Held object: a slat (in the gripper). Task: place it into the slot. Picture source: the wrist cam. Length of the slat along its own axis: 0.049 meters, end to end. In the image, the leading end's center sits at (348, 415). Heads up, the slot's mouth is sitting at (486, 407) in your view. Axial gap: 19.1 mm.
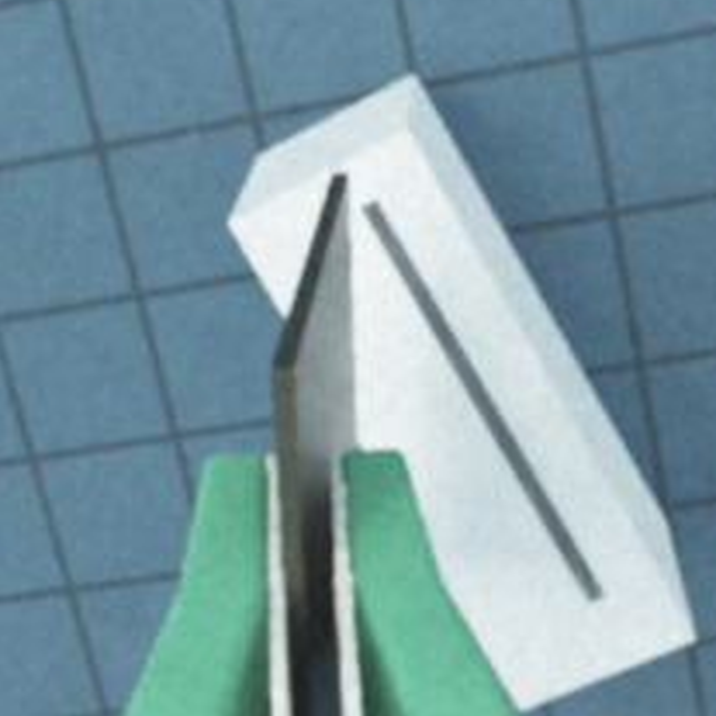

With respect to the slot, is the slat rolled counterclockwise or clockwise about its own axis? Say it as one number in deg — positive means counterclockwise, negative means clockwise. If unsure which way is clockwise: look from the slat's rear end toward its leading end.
-28
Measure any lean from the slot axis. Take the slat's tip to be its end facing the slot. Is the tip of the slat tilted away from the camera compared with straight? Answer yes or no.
no
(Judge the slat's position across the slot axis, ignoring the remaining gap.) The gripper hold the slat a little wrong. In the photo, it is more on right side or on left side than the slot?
Left side
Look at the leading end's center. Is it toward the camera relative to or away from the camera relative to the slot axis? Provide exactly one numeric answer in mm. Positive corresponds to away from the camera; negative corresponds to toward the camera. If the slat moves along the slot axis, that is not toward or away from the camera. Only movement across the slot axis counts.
-6.6
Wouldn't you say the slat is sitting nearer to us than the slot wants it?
Yes
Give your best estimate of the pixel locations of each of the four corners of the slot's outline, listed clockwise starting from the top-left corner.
(359, 207), (377, 198), (606, 595), (588, 603)
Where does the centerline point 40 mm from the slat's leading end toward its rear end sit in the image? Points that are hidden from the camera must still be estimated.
(308, 615)
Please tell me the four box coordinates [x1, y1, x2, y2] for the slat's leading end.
[332, 175, 363, 629]
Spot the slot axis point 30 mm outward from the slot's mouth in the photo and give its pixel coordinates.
(490, 516)
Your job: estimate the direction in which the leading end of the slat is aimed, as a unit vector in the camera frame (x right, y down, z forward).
[0.16, -0.35, 0.92]
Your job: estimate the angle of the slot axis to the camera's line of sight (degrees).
25°
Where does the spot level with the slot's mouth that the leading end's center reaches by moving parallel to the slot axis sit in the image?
(358, 354)
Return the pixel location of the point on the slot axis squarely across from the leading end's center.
(488, 473)
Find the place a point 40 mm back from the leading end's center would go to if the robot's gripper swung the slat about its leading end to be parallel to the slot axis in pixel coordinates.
(321, 589)
